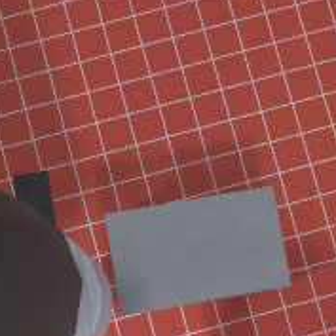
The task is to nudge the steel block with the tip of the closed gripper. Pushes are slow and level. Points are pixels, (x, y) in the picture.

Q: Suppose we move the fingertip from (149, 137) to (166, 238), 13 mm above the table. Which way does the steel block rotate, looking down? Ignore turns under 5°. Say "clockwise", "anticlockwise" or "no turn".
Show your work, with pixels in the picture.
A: In the picture, it goes mostly down.
The center of mass is at (196, 252).
The push's line passes left of the center of mass.
Pushing down, left of the center of mass, turns it counterclockwise.
Answer: anticlockwise
